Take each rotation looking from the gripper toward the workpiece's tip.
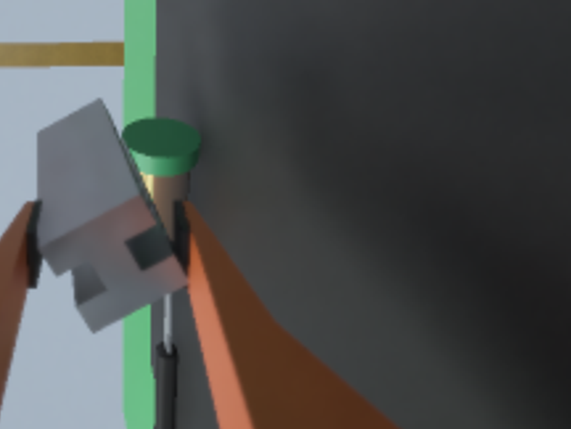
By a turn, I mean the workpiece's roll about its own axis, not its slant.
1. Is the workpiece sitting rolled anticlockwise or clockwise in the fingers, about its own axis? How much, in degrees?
28° anticlockwise
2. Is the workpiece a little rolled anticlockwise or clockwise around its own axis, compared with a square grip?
anticlockwise
